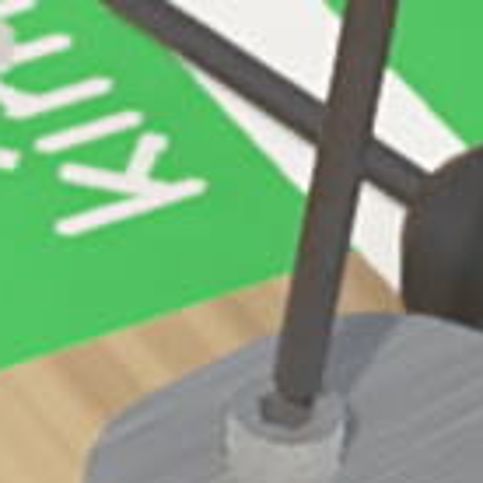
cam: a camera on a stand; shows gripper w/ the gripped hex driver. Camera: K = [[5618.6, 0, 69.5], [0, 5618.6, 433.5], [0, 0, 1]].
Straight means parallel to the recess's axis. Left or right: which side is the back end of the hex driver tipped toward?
Right
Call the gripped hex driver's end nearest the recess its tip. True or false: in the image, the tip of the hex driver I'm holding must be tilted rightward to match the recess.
True
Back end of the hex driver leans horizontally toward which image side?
Right
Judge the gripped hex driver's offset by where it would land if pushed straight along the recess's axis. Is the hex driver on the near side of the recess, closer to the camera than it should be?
No
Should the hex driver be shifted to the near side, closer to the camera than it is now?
Yes
